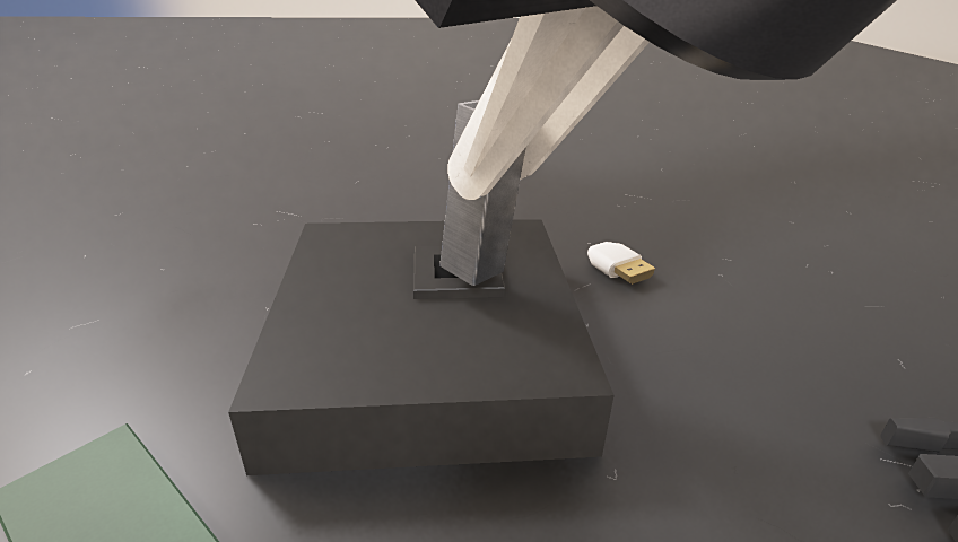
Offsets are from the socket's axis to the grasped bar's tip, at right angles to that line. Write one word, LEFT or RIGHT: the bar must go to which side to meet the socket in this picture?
LEFT
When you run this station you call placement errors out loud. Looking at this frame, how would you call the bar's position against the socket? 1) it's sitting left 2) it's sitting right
2
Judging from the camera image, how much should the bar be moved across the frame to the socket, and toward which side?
4.8 mm toward the left
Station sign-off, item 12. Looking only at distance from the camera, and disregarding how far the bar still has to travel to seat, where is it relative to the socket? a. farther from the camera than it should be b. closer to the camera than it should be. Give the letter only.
b
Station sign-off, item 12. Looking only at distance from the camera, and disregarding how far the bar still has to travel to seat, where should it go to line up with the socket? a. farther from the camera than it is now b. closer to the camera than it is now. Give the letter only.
a
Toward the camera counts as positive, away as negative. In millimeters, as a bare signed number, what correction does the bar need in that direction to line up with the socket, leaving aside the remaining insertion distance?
-10.7
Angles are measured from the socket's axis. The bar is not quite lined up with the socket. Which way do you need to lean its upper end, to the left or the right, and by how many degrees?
To the left, 6°
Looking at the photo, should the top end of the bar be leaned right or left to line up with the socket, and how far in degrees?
Left, 6°
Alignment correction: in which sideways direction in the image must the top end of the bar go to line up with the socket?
Left
